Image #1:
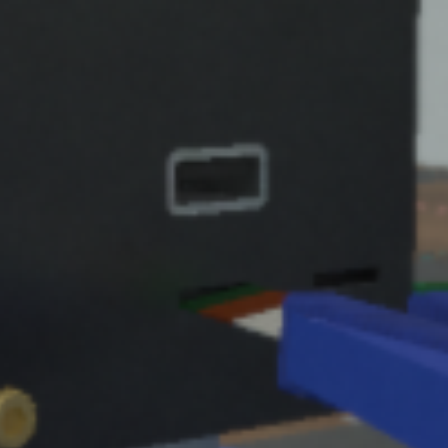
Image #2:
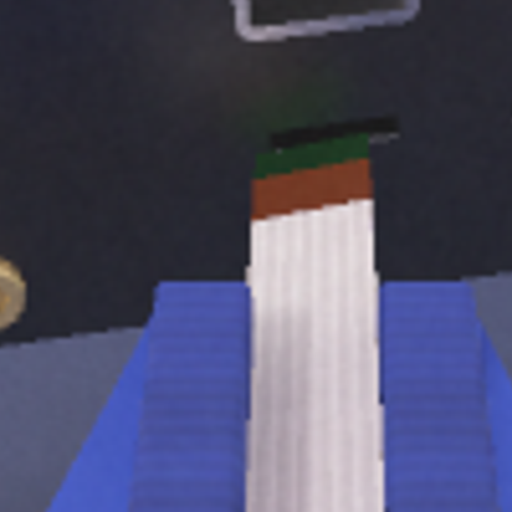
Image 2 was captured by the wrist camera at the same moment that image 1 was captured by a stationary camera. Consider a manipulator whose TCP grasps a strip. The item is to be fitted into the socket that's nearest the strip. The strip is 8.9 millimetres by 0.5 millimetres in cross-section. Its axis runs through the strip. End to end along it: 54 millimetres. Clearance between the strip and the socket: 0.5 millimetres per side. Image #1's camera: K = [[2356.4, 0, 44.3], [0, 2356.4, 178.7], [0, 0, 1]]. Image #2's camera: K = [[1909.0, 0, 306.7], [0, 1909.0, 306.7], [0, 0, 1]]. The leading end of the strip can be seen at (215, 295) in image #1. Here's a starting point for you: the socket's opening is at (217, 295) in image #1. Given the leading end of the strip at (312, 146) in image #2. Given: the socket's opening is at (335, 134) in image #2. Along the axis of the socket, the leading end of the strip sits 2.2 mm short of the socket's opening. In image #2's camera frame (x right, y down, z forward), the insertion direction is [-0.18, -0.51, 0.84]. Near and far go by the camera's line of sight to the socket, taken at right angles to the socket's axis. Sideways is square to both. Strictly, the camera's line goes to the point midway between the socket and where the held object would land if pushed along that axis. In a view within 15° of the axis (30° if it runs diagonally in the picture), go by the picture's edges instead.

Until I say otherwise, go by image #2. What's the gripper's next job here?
Swing the strip's back end 10.6 degrees to the right, pivoting on its tip. Roll it 9.6 degrees clockwise, as seen from its back end. Shift the strip 2.0 mm to the right and 1.1 mm further from the camera. Then slide it straight in.

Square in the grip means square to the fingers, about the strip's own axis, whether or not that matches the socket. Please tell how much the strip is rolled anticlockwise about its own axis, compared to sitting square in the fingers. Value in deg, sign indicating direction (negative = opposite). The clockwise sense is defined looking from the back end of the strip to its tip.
12.9
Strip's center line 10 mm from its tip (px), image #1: (269, 312)
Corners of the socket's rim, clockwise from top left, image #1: (182, 292), (251, 284), (250, 298), (182, 306)
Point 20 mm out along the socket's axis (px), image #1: (356, 319)
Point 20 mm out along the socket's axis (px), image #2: (389, 259)
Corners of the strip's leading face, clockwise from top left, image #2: (255, 154), (367, 132), (369, 137), (256, 159)
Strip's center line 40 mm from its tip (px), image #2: (310, 467)
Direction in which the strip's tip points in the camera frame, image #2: [0.01, -0.55, 0.83]
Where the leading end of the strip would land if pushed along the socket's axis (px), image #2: (307, 134)
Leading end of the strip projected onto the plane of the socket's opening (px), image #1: (201, 293)
